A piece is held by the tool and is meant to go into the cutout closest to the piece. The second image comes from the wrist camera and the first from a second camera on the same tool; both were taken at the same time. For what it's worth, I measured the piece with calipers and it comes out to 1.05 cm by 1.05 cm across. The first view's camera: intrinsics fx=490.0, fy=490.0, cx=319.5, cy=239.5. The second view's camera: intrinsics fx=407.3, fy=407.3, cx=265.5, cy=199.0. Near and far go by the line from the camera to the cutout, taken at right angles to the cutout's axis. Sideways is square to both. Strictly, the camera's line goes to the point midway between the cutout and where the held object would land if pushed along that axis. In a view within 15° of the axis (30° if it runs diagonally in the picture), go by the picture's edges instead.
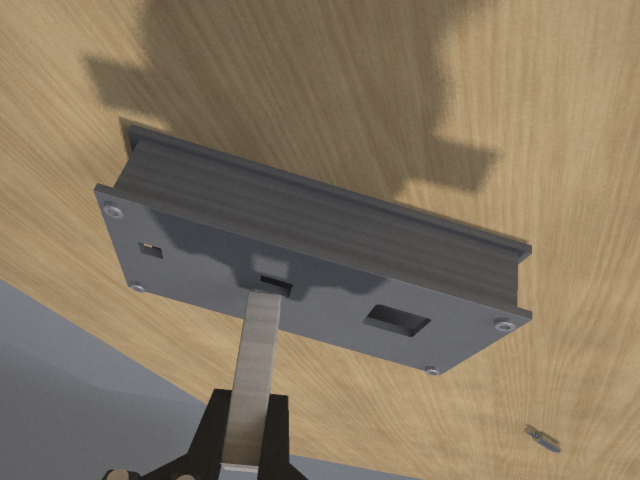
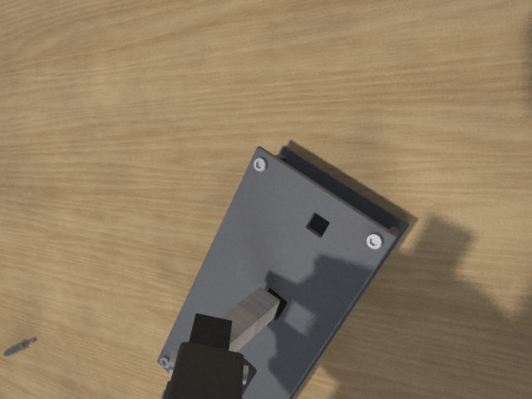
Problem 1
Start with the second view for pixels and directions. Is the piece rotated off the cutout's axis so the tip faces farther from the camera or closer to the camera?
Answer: Closer

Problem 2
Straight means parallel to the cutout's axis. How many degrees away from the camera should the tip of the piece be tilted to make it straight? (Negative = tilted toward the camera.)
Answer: 7.6°

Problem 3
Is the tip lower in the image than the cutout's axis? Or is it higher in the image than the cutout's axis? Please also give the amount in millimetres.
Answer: Higher, 1.7 mm

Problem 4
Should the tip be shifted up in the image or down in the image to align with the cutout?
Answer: Down

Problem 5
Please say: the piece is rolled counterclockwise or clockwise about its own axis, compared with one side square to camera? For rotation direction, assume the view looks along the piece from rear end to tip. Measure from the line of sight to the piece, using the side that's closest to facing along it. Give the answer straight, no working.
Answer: Counterclockwise

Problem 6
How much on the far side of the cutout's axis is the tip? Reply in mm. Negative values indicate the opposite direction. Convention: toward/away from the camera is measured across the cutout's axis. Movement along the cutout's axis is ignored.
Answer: -1.4

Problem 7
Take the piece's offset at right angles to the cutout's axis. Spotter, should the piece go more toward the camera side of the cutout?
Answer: No

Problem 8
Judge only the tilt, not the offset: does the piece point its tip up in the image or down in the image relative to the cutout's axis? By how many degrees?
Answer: Up, 3.2°
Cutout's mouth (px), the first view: (274, 286)
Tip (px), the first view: (265, 297)
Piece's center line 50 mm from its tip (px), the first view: (241, 467)
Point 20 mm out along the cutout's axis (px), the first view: (257, 344)
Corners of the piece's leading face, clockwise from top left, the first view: (250, 290), (279, 293), (279, 304), (251, 301)
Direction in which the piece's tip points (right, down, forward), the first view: [0.07, -0.86, 0.50]
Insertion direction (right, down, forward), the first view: [0.22, -0.83, 0.51]
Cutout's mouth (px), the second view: (272, 303)
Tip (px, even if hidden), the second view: (267, 302)
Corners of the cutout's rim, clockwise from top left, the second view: (268, 286), (288, 302), (276, 321), (257, 305)
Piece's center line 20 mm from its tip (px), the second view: (238, 325)
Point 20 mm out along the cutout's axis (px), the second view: (247, 321)
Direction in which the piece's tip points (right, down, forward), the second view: [0.54, -0.24, 0.80]
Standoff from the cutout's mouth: 4.3 mm
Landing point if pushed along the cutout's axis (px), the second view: (272, 298)
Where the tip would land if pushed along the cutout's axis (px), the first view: (268, 286)

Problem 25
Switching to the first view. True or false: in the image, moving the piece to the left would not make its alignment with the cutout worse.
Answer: False

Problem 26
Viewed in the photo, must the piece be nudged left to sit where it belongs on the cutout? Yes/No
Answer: No
